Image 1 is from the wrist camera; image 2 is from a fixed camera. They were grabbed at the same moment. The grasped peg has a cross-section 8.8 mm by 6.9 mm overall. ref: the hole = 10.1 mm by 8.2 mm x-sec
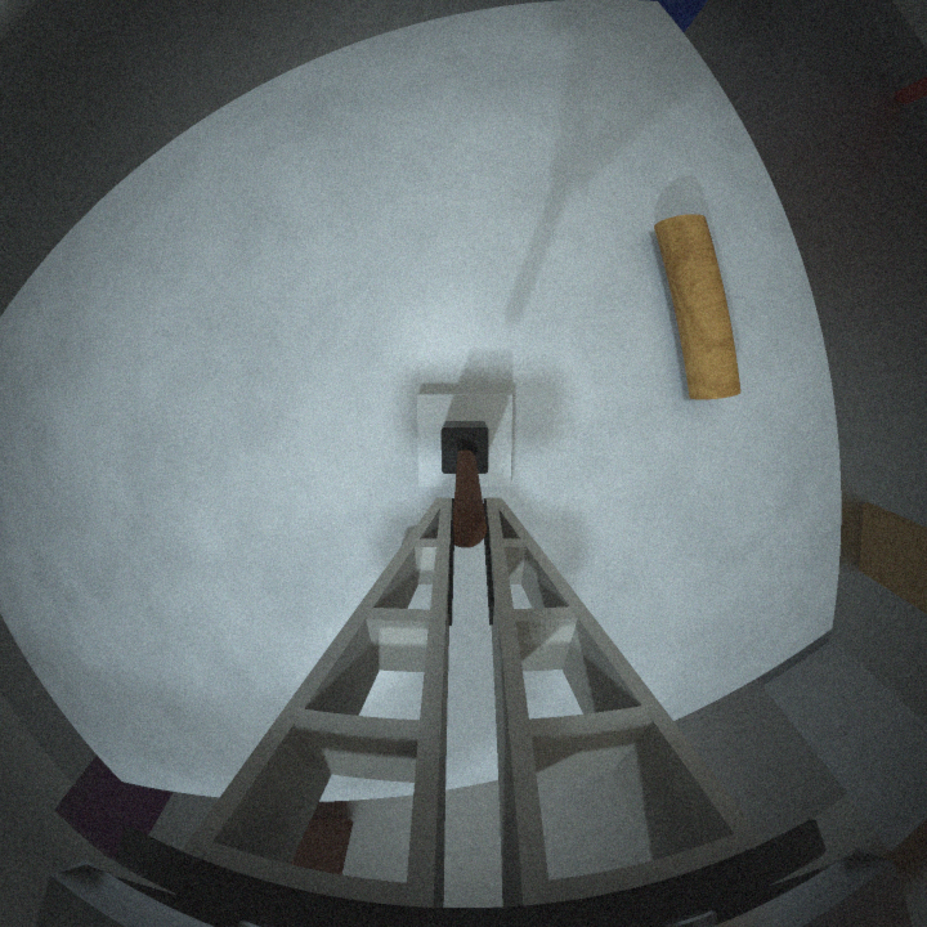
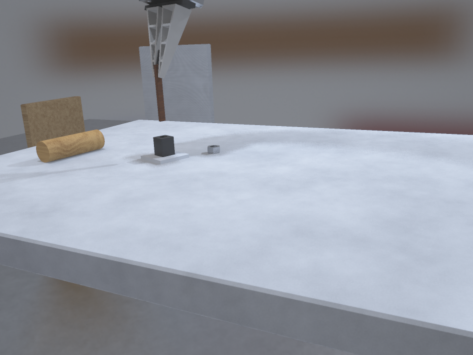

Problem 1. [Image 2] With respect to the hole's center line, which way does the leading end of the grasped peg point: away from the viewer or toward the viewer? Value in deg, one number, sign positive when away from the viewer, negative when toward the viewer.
0.2
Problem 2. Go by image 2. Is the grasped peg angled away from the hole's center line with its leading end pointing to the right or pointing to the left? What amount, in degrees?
0.4 degrees right
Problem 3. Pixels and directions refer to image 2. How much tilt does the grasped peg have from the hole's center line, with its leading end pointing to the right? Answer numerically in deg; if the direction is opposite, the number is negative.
0.4
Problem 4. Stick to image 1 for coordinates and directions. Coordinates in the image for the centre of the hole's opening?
(464, 450)
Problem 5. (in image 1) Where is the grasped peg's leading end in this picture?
(464, 461)
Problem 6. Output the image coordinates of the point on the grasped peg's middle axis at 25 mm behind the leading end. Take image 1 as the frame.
(464, 477)
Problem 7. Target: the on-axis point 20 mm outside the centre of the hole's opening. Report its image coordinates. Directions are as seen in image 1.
(465, 460)
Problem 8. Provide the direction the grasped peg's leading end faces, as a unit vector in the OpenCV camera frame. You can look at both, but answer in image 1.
[0.00, -0.21, 0.98]
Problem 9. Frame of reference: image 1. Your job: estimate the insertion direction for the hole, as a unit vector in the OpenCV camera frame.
[0.00, -0.21, 0.98]
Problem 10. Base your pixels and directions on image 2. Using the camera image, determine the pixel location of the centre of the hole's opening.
(163, 136)
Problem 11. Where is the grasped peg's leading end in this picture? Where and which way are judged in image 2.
(162, 121)
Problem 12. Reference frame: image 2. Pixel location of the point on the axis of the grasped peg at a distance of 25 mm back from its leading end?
(160, 101)
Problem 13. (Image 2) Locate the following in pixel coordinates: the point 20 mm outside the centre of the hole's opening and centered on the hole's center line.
(162, 121)
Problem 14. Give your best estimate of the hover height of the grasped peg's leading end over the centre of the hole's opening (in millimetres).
20.2
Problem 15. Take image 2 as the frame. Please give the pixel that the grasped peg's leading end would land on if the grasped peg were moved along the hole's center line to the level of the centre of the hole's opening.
(163, 136)
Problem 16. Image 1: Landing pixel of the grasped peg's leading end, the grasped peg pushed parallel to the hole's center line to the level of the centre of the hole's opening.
(464, 451)
